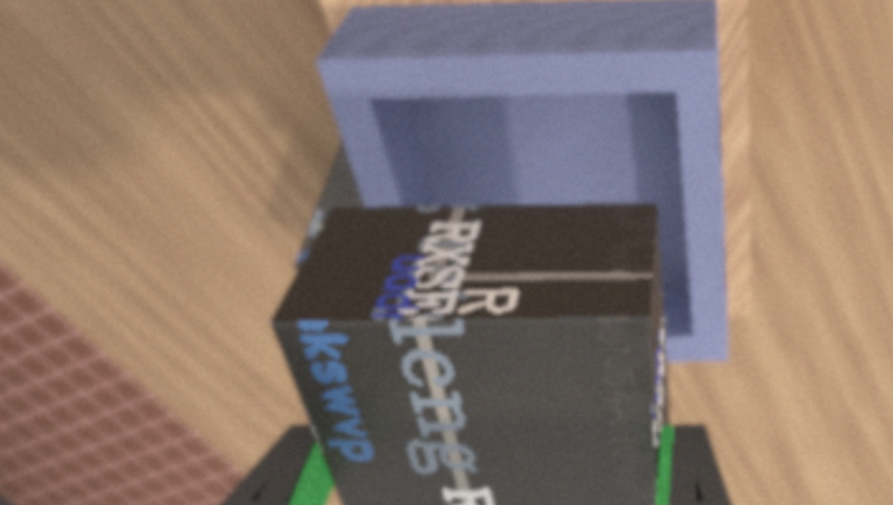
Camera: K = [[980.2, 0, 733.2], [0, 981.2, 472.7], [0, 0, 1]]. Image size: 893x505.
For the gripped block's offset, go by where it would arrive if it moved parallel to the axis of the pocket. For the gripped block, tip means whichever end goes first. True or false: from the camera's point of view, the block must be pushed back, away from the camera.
True
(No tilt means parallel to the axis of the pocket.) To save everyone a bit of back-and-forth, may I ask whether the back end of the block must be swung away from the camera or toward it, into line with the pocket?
Away
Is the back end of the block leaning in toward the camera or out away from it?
toward
